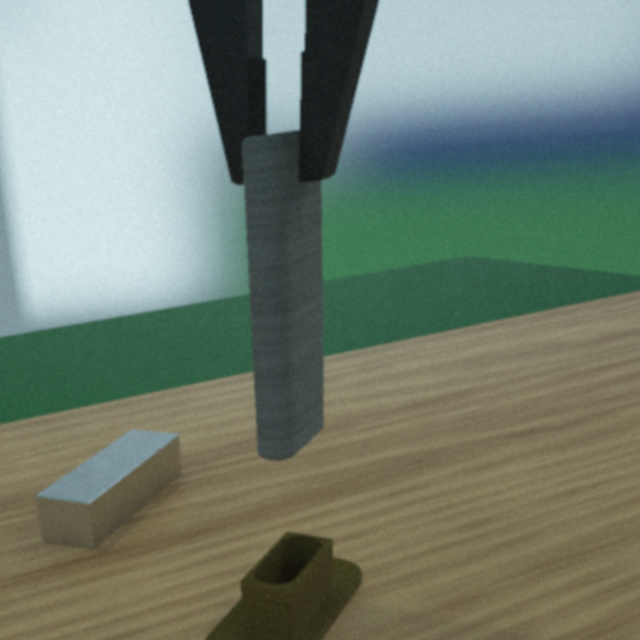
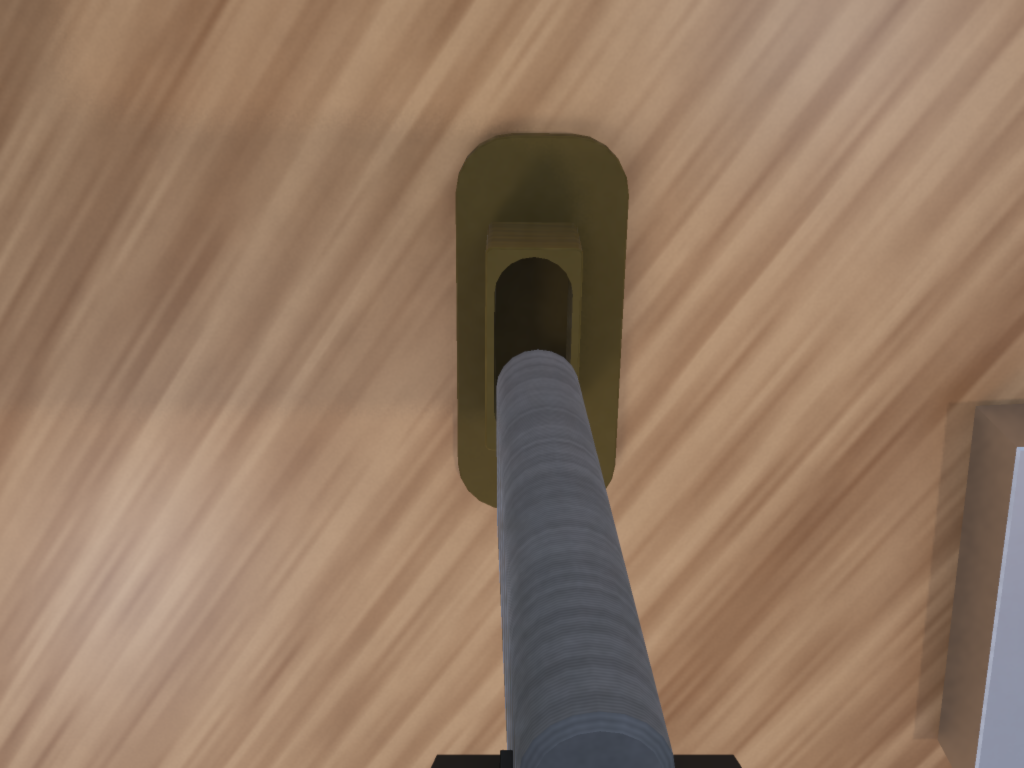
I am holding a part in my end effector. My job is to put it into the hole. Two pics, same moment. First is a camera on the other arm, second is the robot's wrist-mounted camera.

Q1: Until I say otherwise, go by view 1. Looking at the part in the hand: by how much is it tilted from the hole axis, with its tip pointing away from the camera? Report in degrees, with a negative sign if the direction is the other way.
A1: 0
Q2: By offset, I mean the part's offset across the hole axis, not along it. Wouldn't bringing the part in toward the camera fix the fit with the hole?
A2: Yes
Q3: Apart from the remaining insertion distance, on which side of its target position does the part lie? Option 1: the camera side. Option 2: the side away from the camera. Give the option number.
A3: 2
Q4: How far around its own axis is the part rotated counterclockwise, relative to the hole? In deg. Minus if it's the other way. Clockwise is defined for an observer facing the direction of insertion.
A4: 1
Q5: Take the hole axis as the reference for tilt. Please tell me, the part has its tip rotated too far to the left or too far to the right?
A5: Too far to the right.
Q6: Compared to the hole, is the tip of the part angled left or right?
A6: Right.
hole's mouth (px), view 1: (288, 558)
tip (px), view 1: (291, 441)
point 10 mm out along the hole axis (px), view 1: (288, 534)
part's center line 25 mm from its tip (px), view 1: (289, 369)
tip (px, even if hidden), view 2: (536, 455)
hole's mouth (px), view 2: (532, 353)
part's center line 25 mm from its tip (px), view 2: (546, 526)
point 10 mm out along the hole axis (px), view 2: (533, 371)
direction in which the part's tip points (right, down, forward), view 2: [-0.04, -0.36, 0.93]
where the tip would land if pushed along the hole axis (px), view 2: (532, 362)
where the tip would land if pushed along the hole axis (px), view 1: (290, 556)
